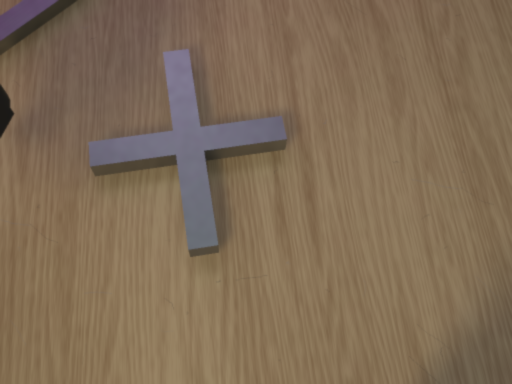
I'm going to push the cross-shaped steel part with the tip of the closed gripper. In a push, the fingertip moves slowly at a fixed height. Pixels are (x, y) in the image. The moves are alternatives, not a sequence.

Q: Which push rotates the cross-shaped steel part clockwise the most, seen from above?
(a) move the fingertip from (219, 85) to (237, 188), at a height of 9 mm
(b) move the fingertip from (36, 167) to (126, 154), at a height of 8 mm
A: (a)

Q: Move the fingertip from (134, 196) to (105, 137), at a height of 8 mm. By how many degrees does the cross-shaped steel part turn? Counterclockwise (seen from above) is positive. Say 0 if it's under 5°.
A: -22

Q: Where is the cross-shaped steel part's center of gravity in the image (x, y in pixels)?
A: (189, 145)

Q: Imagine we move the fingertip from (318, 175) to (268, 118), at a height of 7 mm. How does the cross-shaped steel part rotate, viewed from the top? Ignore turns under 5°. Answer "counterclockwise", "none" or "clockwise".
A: counterclockwise

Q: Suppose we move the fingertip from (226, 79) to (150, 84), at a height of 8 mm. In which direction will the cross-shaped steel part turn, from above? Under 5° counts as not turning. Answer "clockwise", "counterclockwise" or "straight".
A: counterclockwise

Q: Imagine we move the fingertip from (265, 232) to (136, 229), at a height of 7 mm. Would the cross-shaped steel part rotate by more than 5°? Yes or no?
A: Yes
